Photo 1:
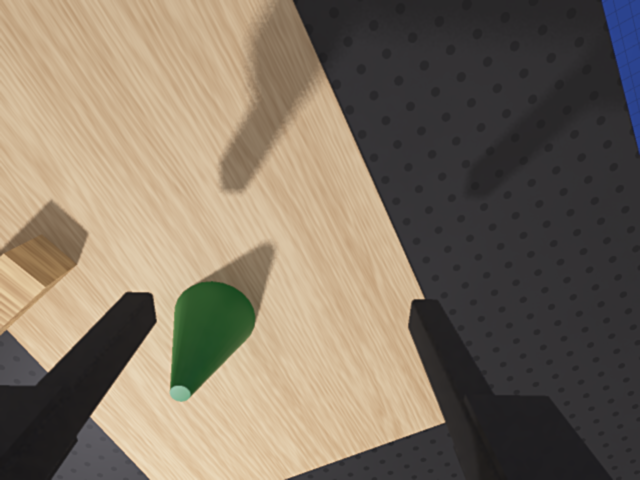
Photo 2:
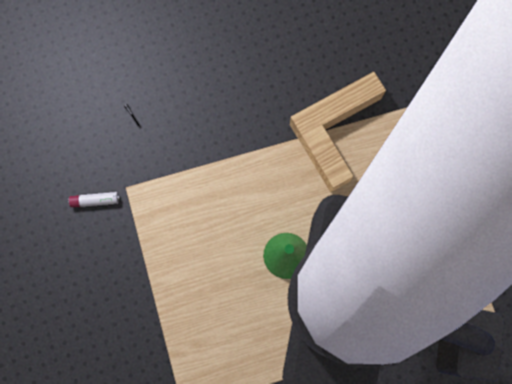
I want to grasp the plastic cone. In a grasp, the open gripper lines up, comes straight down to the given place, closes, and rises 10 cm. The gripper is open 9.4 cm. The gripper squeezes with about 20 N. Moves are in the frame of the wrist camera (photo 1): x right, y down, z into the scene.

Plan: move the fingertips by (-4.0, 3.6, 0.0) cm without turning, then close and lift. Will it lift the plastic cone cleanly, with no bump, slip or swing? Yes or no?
No

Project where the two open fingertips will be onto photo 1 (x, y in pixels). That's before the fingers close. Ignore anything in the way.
(47, 406) and (302, 411)
